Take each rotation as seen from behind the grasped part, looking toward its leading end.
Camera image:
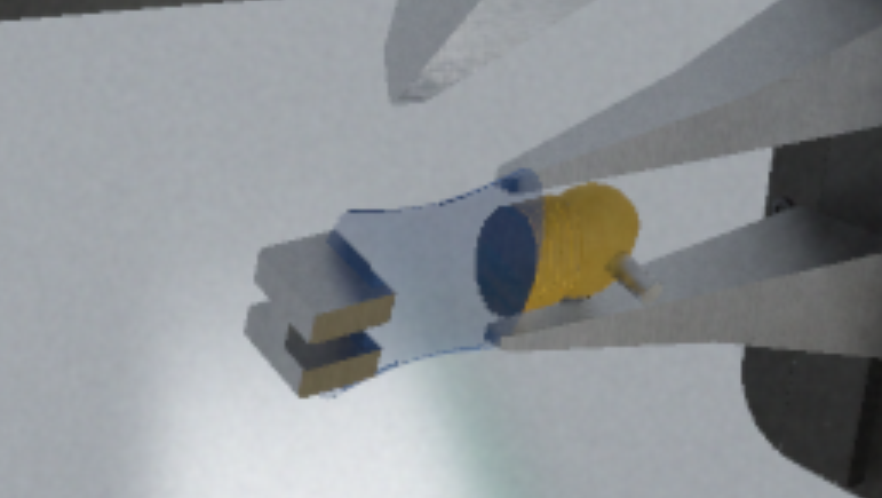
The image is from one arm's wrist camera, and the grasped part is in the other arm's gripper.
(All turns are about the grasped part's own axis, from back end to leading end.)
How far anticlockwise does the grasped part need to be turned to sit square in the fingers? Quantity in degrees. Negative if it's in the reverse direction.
-16
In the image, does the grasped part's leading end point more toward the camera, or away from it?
toward
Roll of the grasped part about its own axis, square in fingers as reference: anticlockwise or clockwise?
anticlockwise
